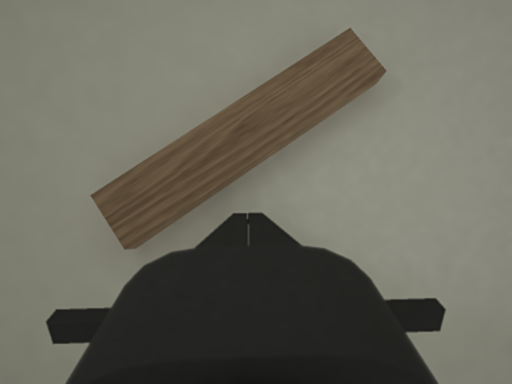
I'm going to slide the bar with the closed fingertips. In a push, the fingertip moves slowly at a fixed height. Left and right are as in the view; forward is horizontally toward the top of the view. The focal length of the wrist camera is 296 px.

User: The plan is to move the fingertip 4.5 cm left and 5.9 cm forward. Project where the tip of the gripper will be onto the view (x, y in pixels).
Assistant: (165, 114)

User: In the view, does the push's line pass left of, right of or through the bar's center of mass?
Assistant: Left of it

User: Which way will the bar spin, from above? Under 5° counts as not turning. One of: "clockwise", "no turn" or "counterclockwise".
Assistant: clockwise
